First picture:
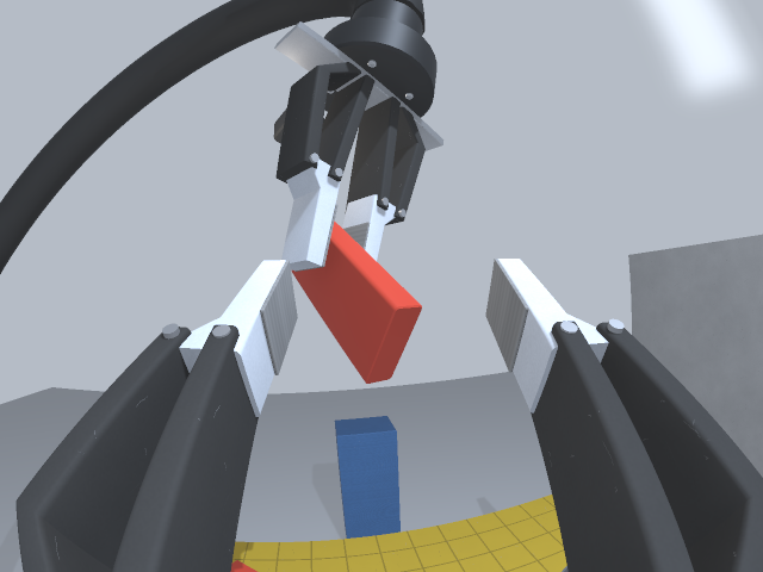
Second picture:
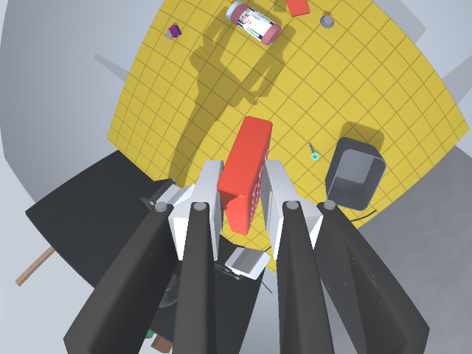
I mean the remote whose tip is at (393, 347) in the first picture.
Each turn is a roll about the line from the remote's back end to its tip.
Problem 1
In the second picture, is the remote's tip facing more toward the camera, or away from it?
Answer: away

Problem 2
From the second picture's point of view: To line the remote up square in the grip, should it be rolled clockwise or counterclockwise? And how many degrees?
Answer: counterclockwise, 20°

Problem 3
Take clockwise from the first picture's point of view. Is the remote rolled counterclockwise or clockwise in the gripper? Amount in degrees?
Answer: counterclockwise, 20°

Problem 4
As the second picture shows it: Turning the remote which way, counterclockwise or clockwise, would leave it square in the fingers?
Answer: counterclockwise
